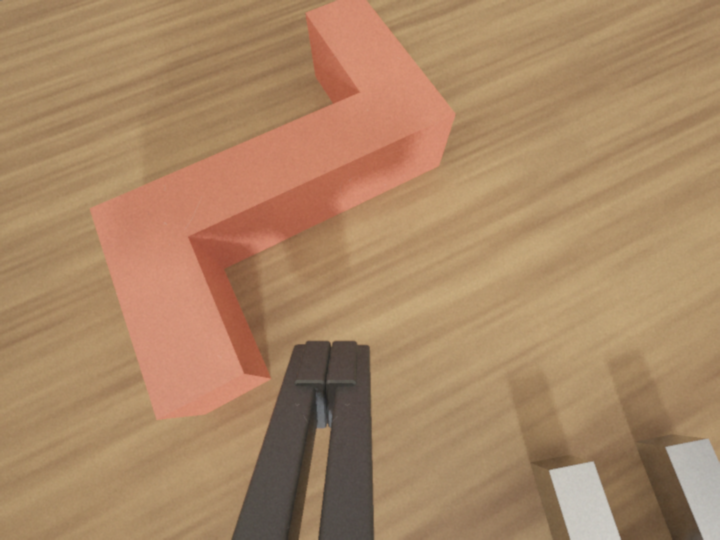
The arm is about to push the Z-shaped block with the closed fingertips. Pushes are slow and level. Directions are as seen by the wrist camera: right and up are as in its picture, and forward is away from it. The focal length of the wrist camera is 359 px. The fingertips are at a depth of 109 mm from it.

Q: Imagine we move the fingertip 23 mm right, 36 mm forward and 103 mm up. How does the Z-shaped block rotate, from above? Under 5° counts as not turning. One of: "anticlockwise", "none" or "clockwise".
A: anticlockwise

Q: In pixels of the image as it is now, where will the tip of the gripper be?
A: (395, 82)

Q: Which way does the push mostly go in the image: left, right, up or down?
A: up

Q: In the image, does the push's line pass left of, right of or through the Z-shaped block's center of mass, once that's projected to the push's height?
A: Right of it
